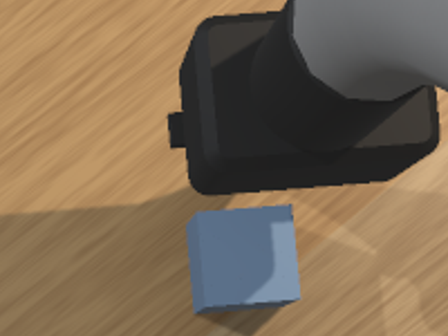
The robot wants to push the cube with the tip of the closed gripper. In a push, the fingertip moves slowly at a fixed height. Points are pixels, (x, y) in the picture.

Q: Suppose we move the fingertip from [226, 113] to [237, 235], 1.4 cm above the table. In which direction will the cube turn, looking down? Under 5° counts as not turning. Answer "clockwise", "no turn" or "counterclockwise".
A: no turn
